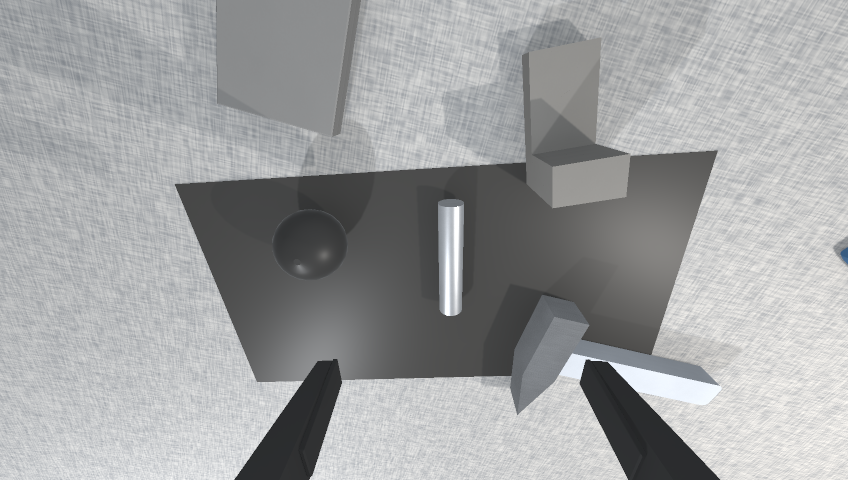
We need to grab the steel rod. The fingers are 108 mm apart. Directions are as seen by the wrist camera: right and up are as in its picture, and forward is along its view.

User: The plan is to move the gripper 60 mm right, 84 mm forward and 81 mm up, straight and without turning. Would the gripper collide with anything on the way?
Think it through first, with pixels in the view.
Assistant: Path of the gripper's tip: (459, 370) to (528, 209)
Height above the table: 123 mm to 10 mm
After 122 mm, a finger hits the steel rod at (448, 208).
Answer: Yes.

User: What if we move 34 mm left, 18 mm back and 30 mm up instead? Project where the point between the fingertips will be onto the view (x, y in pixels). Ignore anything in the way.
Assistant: (376, 313)

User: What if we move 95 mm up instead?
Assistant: (459, 159)

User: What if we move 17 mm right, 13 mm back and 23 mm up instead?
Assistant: (506, 327)

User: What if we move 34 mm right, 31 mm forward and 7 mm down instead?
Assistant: (514, 360)
